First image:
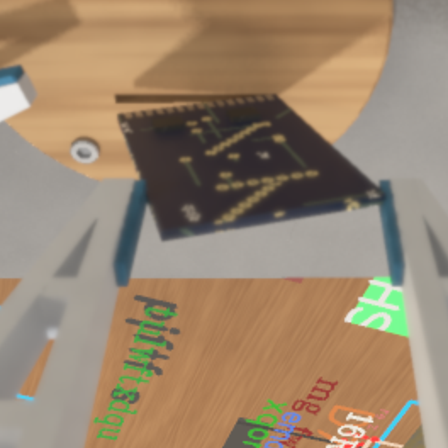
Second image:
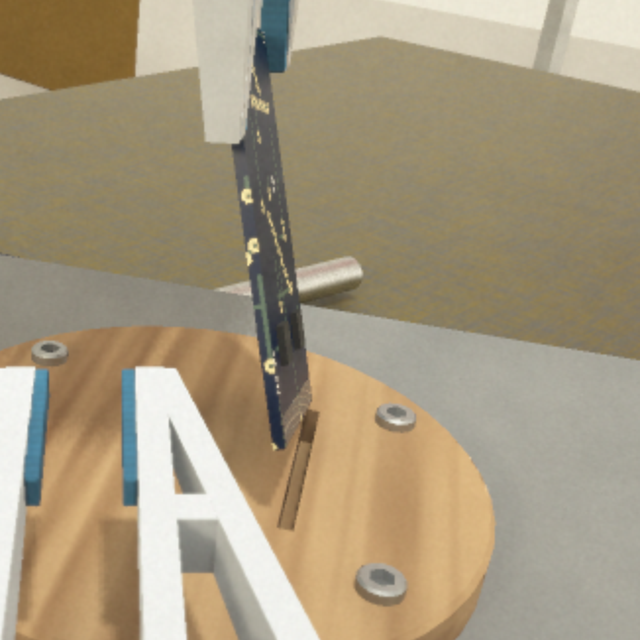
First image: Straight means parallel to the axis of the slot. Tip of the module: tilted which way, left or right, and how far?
13.0° to the left
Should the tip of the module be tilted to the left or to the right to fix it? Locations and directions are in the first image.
The tip should be tilted to the right.
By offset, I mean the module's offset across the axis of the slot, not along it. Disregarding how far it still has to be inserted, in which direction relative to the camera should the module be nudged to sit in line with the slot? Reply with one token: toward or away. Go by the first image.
away
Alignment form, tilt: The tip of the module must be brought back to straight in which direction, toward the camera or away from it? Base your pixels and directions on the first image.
The tip must be brought back 20.6° toward the camera.
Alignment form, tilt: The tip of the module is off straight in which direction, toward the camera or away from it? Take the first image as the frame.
The tip is off straight by 20.6° away from the camera.
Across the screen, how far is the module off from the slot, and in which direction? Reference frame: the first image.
1.0 mm to the right
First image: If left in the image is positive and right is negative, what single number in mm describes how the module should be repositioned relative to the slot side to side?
+1.0 mm
